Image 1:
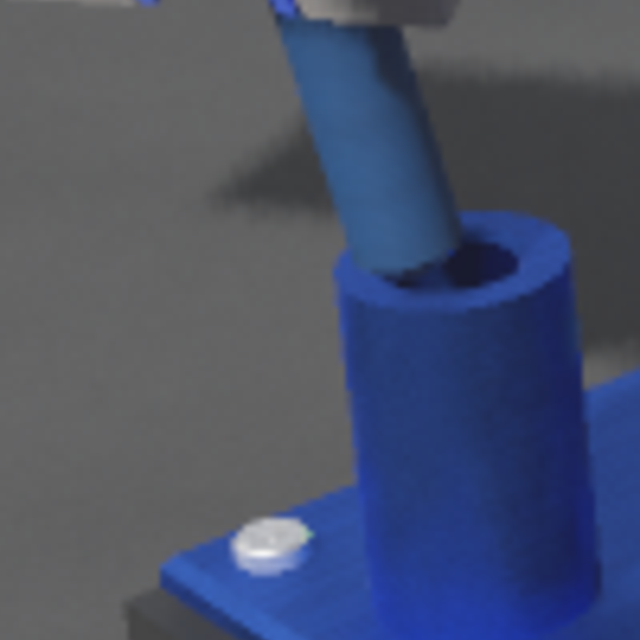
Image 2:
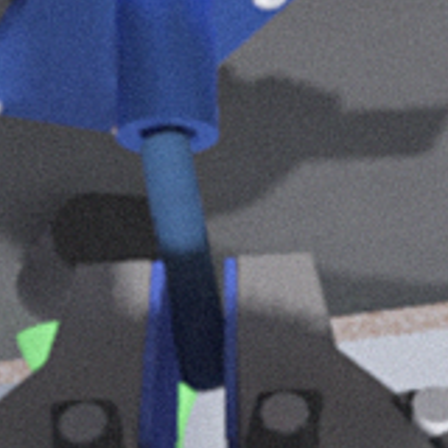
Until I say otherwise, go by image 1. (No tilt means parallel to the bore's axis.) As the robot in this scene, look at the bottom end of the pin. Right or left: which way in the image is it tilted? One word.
right

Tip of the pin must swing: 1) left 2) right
1

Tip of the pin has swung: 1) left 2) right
2

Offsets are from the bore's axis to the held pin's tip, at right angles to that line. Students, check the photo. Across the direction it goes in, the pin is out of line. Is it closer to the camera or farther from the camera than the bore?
Closer

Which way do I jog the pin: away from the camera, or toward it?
away

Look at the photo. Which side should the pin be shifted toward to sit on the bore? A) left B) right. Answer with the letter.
B

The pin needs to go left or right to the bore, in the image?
Right

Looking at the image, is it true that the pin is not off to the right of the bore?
Yes
